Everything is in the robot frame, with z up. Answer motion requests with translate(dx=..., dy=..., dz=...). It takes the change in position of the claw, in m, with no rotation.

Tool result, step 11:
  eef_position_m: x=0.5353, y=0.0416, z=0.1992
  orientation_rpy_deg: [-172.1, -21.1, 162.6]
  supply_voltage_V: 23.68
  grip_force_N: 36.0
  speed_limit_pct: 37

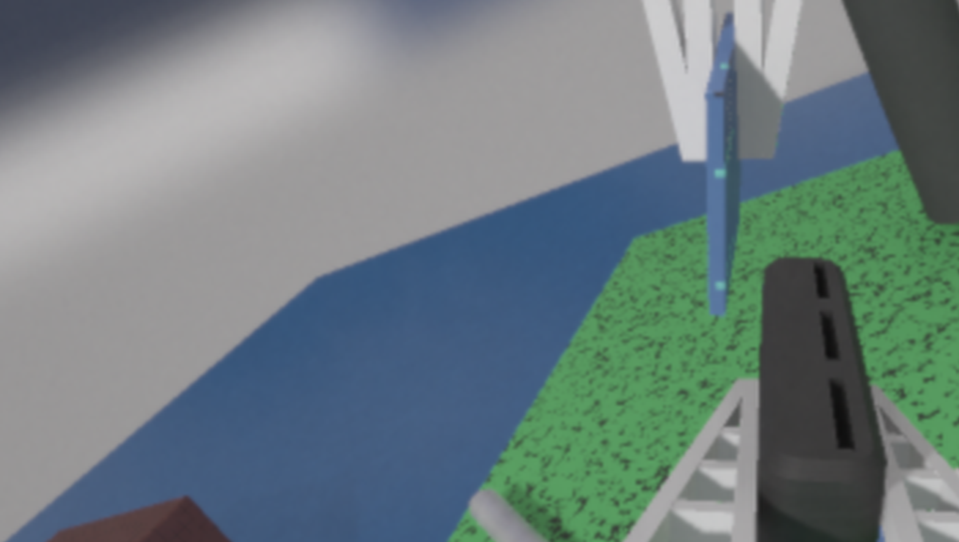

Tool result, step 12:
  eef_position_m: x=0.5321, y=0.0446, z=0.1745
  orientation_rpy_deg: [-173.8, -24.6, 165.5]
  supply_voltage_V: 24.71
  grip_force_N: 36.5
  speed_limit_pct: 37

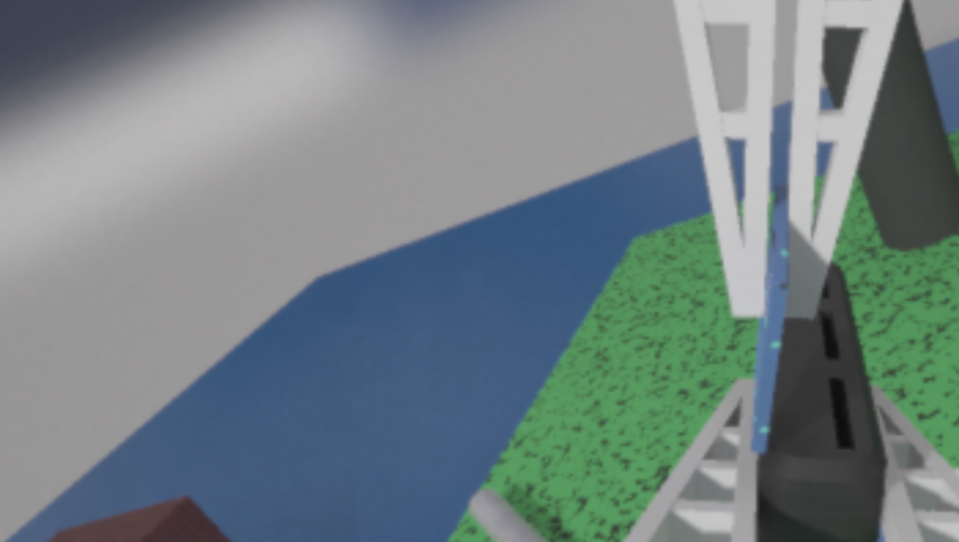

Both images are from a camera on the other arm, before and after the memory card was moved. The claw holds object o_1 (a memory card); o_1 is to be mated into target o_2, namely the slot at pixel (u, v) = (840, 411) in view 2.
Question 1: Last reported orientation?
[-173.8, -24.6, 165.5]
